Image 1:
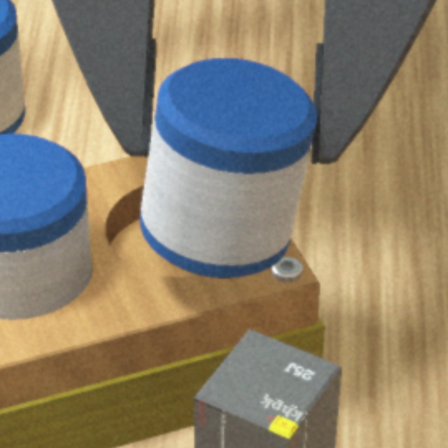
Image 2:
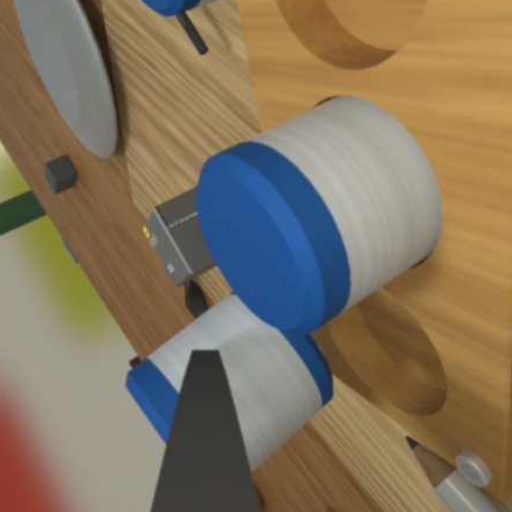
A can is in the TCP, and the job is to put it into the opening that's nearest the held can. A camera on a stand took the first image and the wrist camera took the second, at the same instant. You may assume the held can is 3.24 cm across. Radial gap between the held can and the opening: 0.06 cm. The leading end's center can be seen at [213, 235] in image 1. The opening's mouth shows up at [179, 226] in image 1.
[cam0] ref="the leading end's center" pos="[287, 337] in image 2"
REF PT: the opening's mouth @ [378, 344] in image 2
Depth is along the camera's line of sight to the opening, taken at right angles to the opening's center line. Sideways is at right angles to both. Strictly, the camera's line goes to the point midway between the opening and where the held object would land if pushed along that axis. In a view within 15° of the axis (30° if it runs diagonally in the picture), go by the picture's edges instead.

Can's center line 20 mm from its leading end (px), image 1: [227, 160]
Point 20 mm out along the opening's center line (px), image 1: [178, 156]
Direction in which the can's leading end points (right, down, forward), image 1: [-0.11, 0.75, 0.66]
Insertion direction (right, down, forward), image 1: [0.03, 0.72, 0.70]
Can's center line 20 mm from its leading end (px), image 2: [221, 393]
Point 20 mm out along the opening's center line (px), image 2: [306, 396]
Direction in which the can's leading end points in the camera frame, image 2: [0.78, -0.55, 0.29]
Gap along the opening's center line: 10.9 mm
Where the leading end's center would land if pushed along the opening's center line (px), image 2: [323, 314]
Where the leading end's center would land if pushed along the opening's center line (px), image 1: [213, 273]

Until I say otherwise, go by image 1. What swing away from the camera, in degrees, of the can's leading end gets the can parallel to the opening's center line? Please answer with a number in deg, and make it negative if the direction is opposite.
+3

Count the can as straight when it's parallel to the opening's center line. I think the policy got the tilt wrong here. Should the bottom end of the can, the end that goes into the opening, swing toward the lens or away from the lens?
away

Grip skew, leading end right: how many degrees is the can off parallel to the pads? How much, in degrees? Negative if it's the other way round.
-8

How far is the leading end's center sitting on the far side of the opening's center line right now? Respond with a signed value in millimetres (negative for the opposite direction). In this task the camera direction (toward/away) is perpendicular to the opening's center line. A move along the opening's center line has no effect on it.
-15.6

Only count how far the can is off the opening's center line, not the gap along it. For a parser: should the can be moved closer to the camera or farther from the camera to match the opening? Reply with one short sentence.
It should be moved farther from the camera.
